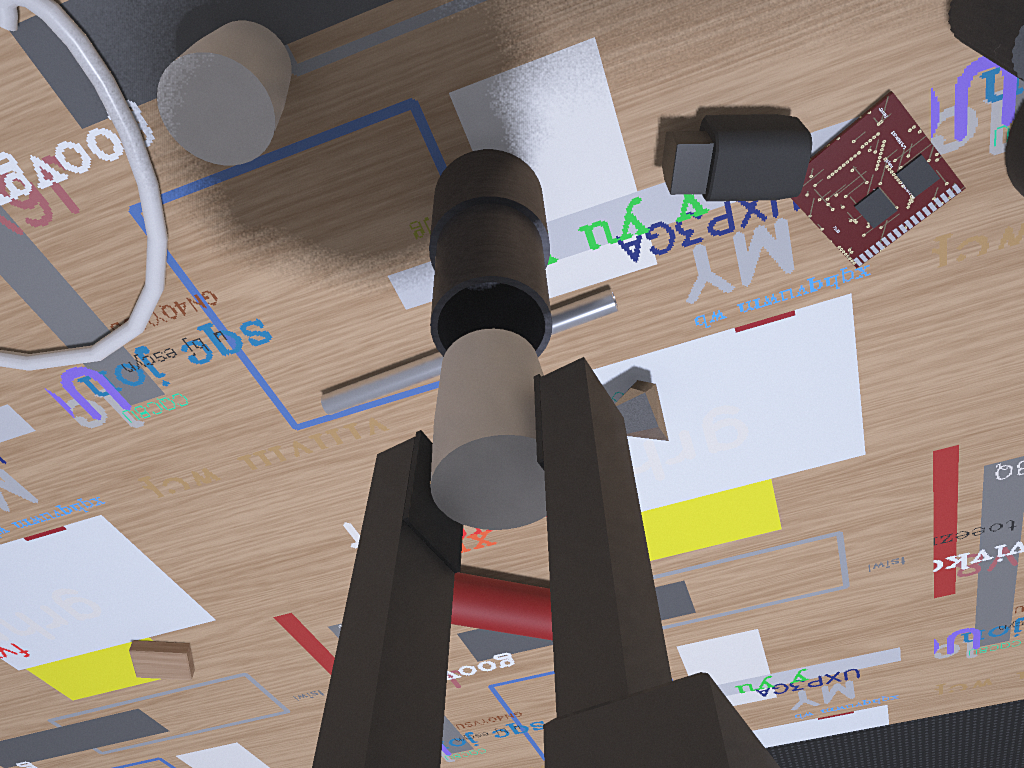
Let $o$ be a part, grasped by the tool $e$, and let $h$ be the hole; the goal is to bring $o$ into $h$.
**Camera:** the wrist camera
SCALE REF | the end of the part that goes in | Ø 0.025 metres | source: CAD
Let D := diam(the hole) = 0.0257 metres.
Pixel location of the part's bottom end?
[490, 367]
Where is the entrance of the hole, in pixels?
[491, 328]
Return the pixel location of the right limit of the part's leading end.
[538, 365]
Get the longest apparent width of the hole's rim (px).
108
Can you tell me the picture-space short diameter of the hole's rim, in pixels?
87
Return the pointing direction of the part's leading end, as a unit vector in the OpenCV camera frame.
[-0.08, -0.65, 0.75]
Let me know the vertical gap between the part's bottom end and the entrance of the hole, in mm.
16.2
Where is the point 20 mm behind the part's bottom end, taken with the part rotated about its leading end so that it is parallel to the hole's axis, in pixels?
[491, 429]
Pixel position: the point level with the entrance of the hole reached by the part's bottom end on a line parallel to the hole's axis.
[489, 325]
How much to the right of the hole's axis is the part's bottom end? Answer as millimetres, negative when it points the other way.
-0.5
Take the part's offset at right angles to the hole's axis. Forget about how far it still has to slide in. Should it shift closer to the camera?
No
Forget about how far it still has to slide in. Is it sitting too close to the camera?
Yes
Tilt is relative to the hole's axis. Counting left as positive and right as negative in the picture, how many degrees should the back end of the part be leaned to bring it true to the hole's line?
3°
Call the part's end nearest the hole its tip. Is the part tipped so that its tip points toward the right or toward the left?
Its tip points toward the left.
